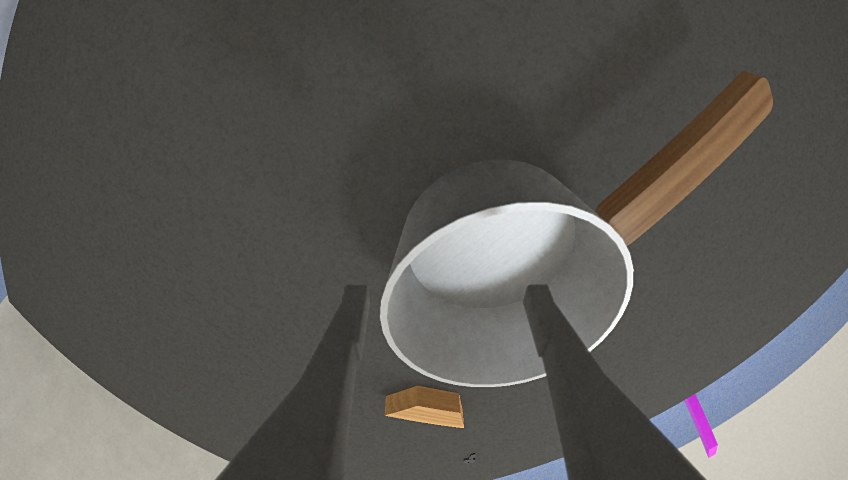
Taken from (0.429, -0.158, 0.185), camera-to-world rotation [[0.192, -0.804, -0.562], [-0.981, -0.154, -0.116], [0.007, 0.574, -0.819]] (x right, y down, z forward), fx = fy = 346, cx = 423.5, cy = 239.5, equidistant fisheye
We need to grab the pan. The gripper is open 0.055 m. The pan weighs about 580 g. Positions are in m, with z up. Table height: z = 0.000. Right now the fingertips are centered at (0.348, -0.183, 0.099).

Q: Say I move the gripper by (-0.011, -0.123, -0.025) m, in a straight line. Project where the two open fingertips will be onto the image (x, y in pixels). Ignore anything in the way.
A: (615, 302) and (687, 295)

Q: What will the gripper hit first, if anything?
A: Nothing

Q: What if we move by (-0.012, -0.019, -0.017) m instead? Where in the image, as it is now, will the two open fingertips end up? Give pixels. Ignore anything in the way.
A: (416, 293) and (545, 291)

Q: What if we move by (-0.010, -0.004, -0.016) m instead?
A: (380, 285) and (515, 285)
